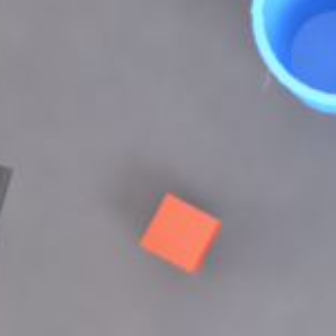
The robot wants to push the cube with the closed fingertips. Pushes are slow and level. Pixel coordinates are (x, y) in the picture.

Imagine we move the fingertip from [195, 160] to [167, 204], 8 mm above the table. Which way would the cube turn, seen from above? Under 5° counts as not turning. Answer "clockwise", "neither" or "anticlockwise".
anticlockwise
